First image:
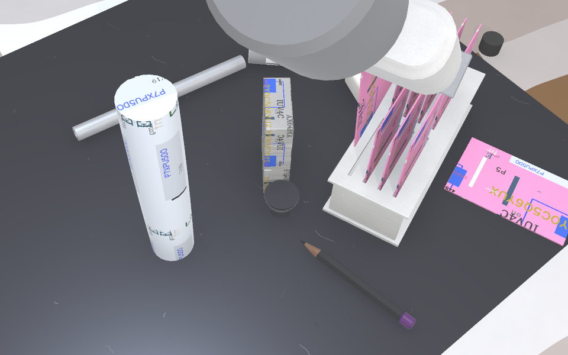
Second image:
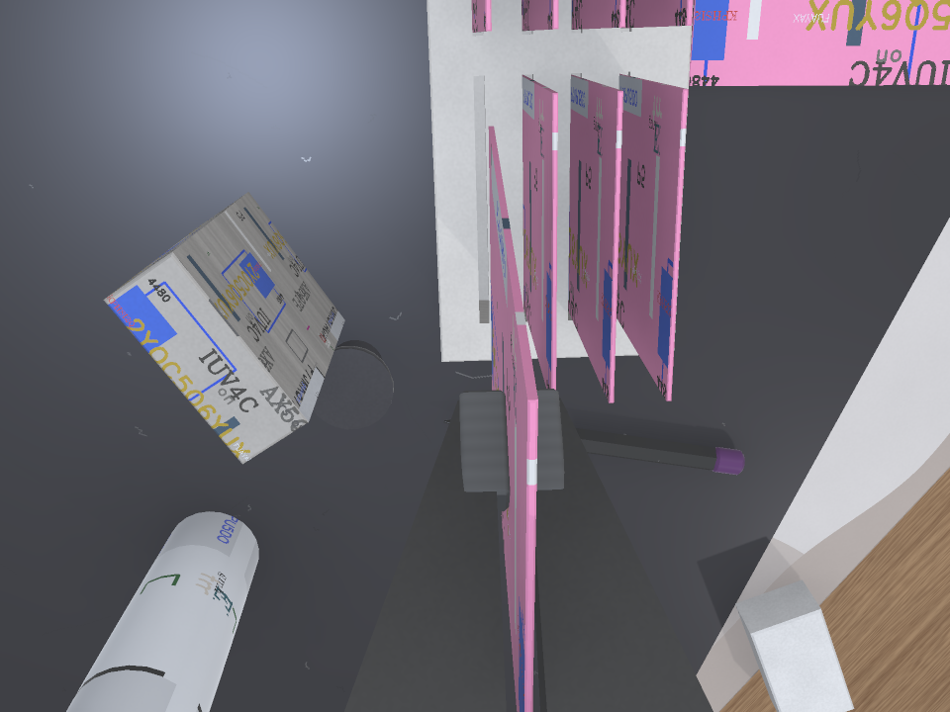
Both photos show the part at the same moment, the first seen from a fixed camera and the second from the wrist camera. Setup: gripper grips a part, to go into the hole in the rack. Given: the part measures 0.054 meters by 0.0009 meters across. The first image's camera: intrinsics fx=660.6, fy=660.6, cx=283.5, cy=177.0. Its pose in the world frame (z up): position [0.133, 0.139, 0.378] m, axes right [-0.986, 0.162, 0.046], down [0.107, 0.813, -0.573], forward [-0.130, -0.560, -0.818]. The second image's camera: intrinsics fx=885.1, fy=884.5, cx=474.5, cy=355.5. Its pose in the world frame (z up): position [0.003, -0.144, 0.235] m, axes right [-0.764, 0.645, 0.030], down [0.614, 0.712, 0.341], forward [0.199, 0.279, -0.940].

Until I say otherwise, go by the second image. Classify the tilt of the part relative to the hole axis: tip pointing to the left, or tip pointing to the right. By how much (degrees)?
right, 0.2 deg

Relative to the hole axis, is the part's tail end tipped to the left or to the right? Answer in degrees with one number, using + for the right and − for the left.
-0.2

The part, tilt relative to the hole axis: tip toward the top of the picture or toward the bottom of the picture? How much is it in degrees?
up, 9.9 deg

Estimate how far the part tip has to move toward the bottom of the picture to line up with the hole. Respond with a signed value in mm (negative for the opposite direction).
-5

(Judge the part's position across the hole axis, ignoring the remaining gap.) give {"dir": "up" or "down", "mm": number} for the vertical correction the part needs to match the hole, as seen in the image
{"dir": "up", "mm": 5}

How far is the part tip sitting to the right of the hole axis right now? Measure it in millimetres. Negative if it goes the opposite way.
1

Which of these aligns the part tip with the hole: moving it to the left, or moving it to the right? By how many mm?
left, 1 mm
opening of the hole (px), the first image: (367,146)
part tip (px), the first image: (374,112)
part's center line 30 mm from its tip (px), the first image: (378,83)
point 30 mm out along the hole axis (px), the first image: (374,116)
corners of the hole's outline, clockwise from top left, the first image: (383,117), (386,119), (350,176), (347,174)
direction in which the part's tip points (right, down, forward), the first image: [0.05, 0.45, 0.89]
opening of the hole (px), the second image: (481,205)
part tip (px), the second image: (492,271)
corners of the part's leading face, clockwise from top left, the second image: (488,134), (493,133), (496,389), (491,389)
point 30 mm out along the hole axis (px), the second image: (487,233)
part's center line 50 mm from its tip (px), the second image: (508,425)
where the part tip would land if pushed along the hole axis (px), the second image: (484,228)
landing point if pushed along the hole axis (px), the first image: (365,151)

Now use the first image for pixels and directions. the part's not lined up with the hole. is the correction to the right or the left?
to the right

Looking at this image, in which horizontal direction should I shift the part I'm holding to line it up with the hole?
To the right.
